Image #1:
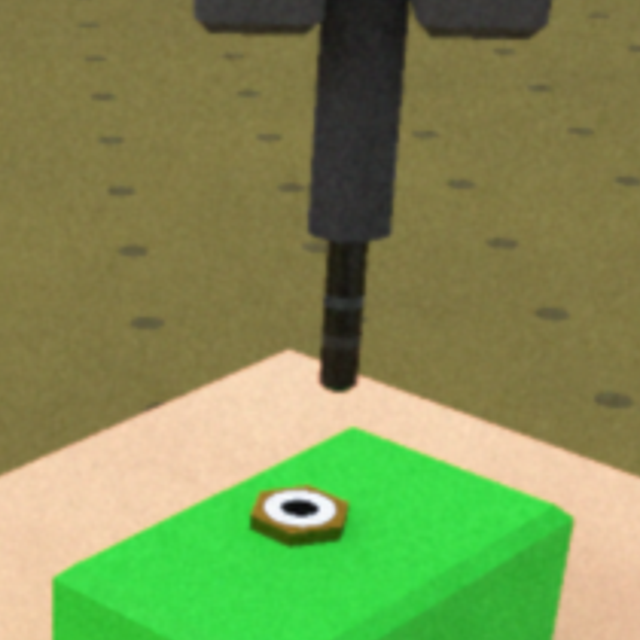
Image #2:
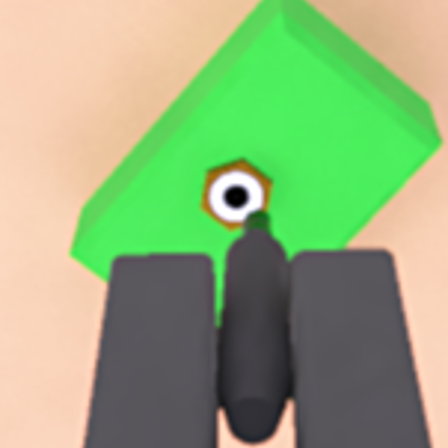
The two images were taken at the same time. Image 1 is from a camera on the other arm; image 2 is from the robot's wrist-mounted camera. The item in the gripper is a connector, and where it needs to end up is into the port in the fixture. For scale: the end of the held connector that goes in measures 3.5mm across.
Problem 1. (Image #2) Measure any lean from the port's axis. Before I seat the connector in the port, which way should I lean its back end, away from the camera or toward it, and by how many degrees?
Away from the camera, by 5 degrees.

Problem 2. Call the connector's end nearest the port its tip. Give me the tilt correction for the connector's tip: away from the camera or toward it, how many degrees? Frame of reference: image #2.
Toward the camera, 5°

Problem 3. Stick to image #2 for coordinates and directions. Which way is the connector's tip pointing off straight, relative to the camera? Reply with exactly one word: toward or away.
away

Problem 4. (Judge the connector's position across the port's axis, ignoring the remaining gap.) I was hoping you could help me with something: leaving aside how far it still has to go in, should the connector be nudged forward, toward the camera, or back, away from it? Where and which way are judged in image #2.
back

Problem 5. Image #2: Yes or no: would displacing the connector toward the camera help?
No

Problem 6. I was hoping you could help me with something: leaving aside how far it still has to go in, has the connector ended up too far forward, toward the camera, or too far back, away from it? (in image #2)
forward

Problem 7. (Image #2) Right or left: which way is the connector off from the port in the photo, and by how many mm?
Right, 2.6 mm

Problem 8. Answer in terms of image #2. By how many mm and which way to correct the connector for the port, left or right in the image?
2.6 mm left
